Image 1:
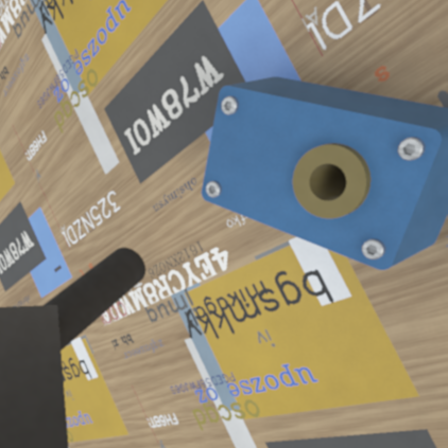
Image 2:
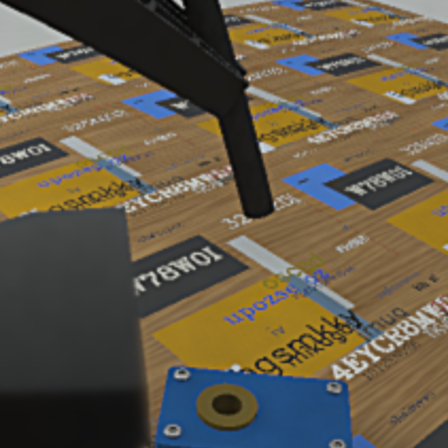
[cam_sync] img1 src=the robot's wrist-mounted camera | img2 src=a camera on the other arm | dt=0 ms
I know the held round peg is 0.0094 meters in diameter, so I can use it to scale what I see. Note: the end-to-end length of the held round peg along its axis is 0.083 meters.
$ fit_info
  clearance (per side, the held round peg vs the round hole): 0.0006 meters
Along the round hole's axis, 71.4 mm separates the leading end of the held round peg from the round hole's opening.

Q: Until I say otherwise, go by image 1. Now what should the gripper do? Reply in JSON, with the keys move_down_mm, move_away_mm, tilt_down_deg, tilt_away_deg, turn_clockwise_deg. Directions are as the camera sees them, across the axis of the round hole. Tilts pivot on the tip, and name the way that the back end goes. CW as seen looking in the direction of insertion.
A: {"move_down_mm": -2.5, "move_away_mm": -7.9, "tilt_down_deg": -12, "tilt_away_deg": 12, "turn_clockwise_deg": 0}
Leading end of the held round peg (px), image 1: [127, 265]
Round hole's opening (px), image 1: [327, 182]
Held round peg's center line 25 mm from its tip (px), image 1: [66, 315]
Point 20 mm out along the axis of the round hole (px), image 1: [284, 197]
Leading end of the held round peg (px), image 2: [259, 211]
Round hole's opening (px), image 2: [227, 404]
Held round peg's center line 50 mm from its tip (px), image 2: [214, 47]
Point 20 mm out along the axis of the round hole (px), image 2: [231, 360]
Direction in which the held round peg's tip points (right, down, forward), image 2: [0.33, 0.80, 0.50]
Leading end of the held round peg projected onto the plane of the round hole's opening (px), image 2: [242, 392]
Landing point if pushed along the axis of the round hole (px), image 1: [305, 199]
